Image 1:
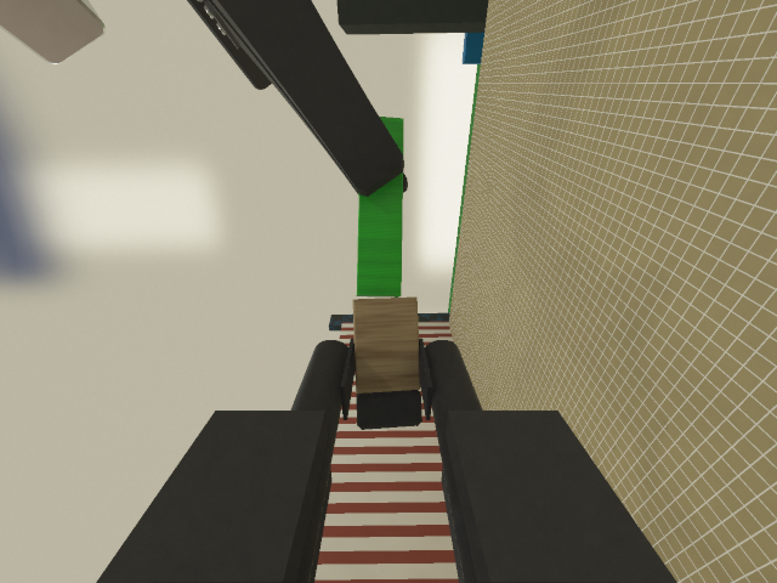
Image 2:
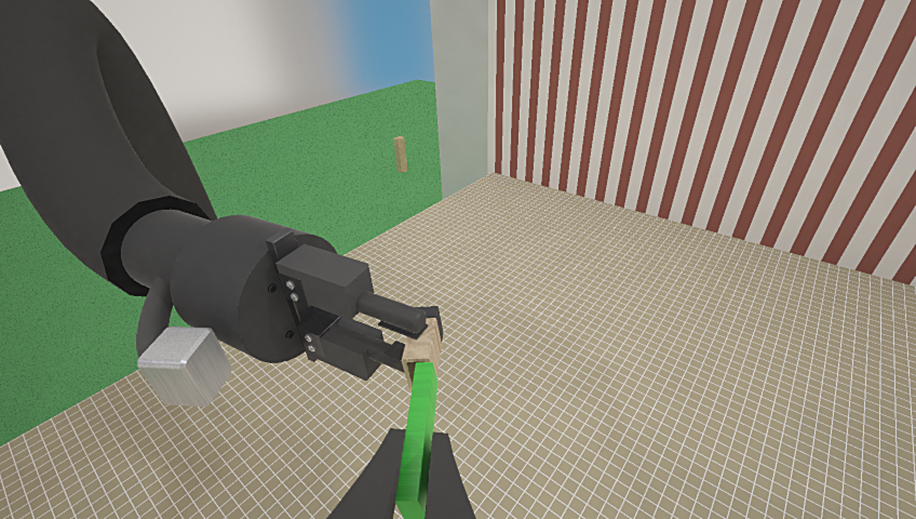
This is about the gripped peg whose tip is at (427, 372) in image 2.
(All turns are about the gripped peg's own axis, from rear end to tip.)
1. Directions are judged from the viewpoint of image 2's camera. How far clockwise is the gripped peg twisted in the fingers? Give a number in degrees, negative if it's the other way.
-14
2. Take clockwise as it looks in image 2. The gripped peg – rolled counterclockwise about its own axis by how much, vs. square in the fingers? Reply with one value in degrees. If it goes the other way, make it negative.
14
